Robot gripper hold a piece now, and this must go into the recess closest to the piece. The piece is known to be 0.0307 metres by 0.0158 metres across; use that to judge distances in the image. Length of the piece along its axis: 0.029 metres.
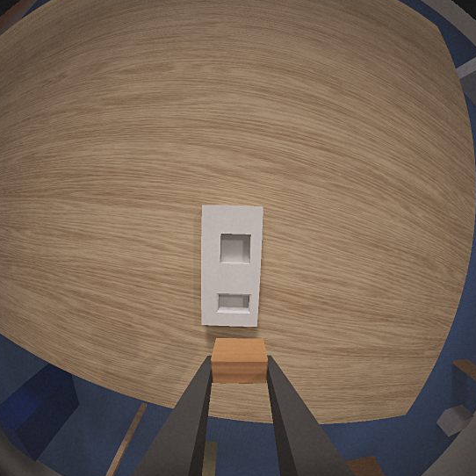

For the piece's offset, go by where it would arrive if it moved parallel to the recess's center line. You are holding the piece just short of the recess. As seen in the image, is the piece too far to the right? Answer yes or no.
Yes

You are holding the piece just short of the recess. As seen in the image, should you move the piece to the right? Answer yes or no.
No

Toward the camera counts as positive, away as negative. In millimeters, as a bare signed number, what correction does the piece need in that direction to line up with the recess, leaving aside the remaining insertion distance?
2

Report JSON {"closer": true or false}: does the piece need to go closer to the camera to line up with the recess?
{"closer": true}
